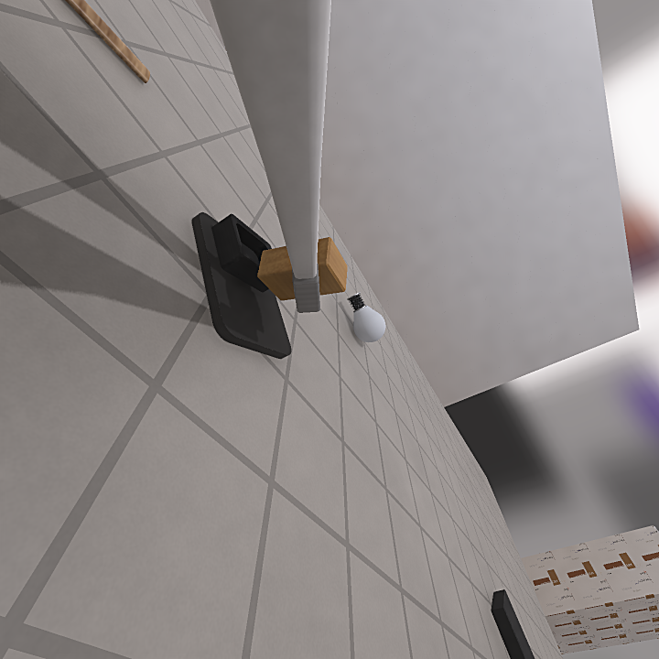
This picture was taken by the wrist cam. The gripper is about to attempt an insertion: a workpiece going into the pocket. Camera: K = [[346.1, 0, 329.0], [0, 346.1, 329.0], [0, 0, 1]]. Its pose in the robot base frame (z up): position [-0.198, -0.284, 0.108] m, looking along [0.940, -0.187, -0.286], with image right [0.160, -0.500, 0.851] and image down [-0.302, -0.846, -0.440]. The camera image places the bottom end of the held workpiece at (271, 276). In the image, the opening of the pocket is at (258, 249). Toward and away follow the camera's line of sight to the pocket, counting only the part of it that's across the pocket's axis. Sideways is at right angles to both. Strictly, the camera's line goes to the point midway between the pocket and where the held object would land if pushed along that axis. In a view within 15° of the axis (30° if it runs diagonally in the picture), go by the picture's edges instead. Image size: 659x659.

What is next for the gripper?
Tilt the workpiece's rear end 17° toward the top of the picture and 12° away from the viewer, pivoting on its tip. Twist it 10° anticlockwise, as seen from its rear end. Shift the workpiece 10.9 mm toward the top of the picture and 13.8 mm away from the viewer. Then push it straight in.
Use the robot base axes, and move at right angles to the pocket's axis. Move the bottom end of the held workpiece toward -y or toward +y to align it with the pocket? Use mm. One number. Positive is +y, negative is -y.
11.9
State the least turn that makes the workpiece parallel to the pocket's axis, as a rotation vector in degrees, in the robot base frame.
[-18, 10, 0]
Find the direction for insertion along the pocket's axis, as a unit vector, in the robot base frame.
[0.00, 0.00, -1.00]
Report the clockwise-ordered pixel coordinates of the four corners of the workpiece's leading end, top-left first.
(262, 252), (283, 276), (279, 299), (257, 276)
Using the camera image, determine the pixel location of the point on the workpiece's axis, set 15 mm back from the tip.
(309, 270)
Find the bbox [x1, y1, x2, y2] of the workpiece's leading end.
[257, 252, 283, 299]
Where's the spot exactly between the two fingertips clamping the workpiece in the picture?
(307, 278)
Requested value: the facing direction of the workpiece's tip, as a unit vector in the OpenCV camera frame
[-0.92, 0.09, 0.37]
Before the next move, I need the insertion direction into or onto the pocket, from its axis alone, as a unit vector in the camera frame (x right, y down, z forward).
[-0.85, 0.44, 0.29]
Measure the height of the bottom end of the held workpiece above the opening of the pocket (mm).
3.6
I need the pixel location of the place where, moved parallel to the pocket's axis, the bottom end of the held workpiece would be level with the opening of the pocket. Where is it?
(263, 281)
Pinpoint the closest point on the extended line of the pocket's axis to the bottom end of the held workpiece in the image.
(265, 244)
